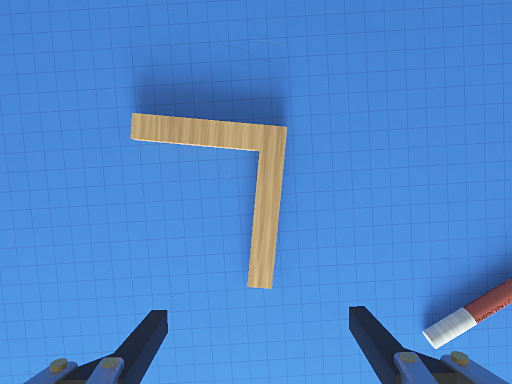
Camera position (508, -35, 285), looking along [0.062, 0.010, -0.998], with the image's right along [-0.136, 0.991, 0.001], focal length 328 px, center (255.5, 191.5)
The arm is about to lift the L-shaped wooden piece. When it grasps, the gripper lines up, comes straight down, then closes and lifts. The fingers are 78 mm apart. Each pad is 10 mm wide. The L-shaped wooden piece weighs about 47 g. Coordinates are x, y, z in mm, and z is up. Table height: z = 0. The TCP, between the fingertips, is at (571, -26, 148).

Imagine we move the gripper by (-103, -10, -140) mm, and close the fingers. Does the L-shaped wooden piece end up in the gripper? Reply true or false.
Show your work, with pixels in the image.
Open fingertips: (215, 124) and (308, 122)
Their height above the table: 8 mm
Way in: a finger hits the L-shaped wooden piece at (214, 129).
Answer: false

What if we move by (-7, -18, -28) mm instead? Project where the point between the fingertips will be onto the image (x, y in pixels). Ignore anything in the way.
(224, 276)
